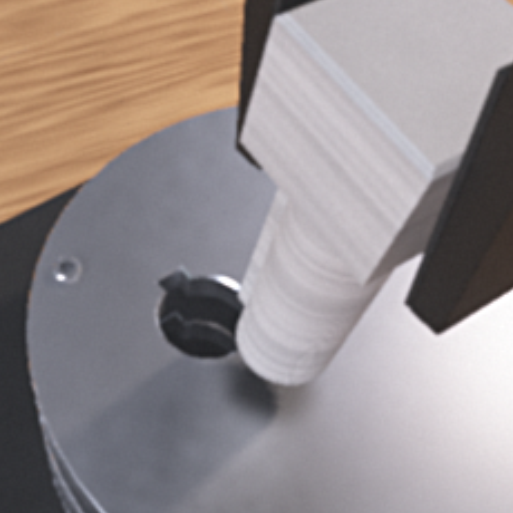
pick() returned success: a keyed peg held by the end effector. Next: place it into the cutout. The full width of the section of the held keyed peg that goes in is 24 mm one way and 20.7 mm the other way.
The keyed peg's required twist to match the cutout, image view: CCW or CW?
CCW

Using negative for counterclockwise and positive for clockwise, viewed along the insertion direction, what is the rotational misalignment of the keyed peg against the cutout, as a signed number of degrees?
+3°

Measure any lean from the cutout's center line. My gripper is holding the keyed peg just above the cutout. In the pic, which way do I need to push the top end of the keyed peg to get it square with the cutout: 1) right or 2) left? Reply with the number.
2

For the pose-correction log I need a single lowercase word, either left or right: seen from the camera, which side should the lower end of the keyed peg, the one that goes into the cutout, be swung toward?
right

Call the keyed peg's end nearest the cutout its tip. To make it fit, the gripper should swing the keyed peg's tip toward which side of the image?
Right

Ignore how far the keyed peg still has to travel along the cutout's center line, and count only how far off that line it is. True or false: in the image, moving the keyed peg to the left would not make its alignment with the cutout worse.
True

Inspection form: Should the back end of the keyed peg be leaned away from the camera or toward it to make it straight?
The back end should be leaned 4° away from the camera.

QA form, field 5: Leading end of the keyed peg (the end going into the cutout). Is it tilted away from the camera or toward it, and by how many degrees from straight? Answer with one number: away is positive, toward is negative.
4°

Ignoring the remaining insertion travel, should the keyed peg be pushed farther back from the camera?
Yes.

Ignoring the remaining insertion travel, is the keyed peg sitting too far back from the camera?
No.

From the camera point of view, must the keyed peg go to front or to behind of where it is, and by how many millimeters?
To behind, 8 mm
